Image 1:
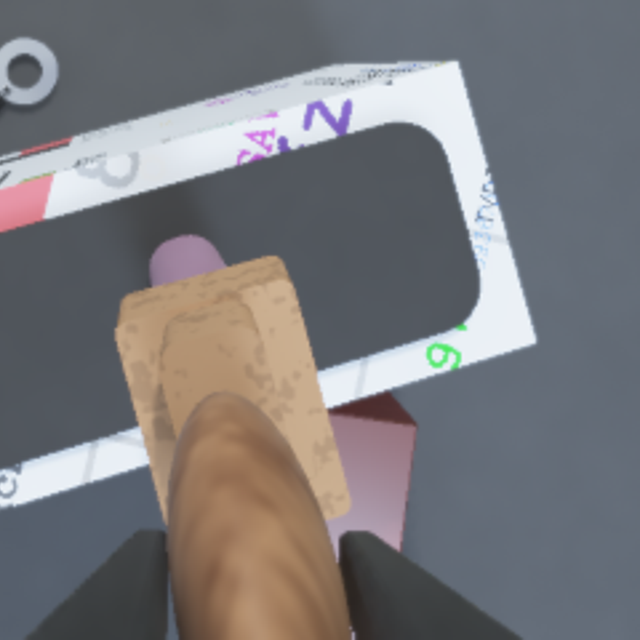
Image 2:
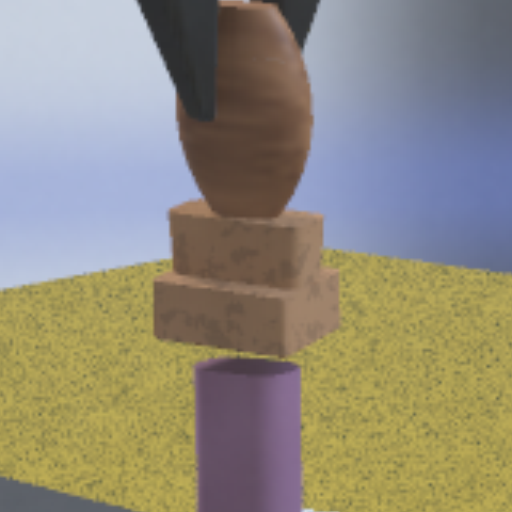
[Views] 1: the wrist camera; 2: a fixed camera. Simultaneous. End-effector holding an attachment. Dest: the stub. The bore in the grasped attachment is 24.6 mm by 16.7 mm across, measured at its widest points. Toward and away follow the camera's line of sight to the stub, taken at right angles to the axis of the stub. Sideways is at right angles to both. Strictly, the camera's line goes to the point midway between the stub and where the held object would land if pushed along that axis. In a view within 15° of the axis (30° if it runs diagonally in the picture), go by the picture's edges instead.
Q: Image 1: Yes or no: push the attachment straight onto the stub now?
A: No. Tilt the attachment's back end 5° to the right and 2° toward the viewer, pivoting on its leading end. Then slide it straight on.

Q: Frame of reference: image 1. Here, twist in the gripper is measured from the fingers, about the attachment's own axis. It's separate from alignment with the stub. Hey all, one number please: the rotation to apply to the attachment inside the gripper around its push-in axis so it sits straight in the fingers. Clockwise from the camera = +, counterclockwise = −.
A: 16°

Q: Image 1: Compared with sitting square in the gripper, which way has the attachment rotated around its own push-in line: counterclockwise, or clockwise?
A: It has rotated counterclockwise, by 16 degrees.
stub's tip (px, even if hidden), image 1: (219, 365)
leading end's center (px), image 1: (228, 381)
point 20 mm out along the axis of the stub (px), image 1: (237, 411)
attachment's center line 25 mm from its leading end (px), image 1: (239, 463)
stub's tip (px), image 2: (246, 366)
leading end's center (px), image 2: (248, 332)
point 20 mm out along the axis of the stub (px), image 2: (245, 273)
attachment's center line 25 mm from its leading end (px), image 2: (245, 218)
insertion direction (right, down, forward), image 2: [0.01, 0.99, 0.13]
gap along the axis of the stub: 7.2 mm
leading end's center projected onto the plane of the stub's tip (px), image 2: (248, 365)
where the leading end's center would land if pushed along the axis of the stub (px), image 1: (222, 366)

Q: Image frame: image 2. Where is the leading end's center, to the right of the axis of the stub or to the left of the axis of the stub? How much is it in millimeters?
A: 0.4 mm right
